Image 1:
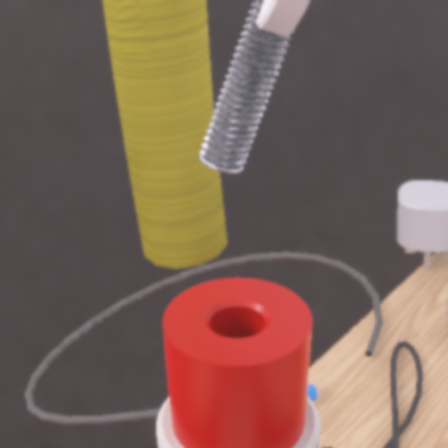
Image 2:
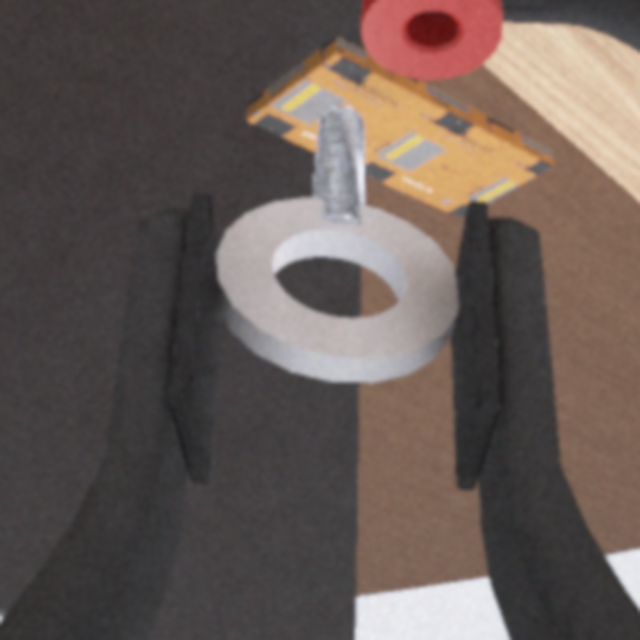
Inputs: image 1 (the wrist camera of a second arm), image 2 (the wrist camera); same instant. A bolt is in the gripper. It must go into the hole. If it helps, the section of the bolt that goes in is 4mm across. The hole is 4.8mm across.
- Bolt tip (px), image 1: [220, 163]
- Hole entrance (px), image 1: [237, 318]
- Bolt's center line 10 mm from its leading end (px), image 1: [258, 56]
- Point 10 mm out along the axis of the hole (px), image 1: [237, 214]
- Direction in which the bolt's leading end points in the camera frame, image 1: [-0.34, 0.76, 0.56]
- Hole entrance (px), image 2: [432, 32]
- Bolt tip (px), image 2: [341, 124]
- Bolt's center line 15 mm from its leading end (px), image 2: [338, 235]
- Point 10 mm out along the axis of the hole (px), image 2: [436, 117]
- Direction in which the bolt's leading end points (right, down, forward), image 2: [-0.02, -0.50, 0.86]
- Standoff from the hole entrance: 10.9 mm
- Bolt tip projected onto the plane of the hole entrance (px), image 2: [344, 31]
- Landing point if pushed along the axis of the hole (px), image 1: [222, 269]

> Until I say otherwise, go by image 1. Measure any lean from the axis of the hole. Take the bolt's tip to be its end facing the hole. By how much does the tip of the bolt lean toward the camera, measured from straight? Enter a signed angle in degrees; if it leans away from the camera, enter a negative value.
3°

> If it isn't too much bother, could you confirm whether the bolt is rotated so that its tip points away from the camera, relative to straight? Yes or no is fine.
No

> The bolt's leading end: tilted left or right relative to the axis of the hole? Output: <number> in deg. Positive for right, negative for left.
-18

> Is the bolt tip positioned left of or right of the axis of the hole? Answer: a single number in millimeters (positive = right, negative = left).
-1.3

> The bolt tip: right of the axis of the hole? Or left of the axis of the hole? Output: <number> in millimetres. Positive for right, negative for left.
-1.3

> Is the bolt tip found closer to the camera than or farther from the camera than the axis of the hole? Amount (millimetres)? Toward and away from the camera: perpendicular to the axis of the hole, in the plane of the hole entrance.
7.8 mm farther

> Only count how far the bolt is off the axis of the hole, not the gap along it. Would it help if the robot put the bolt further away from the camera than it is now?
No

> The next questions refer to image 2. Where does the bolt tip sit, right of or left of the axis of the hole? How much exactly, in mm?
7.9 mm left
